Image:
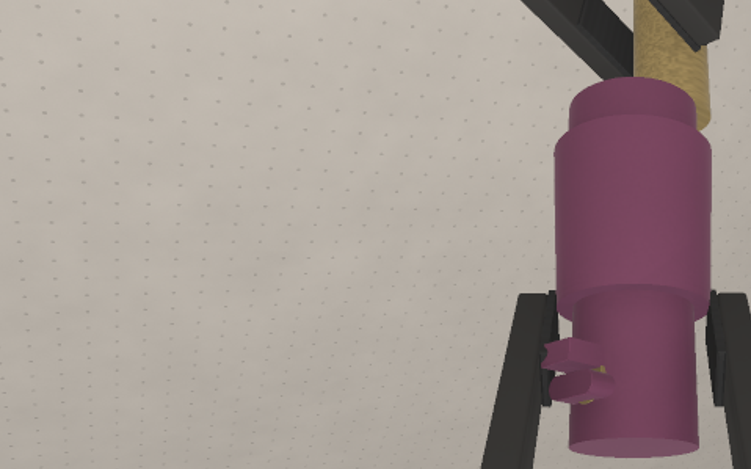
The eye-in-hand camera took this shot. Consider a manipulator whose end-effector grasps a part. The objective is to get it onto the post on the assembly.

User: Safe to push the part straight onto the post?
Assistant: No. Move the part 9.7 mm right and 7.0 mm to the far side. Then guide it straight on.
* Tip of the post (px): (672, 118)
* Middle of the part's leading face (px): (632, 111)
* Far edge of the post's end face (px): (671, 137)
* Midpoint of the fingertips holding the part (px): (632, 315)
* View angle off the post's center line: 59°
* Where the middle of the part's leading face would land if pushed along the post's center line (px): (632, 104)
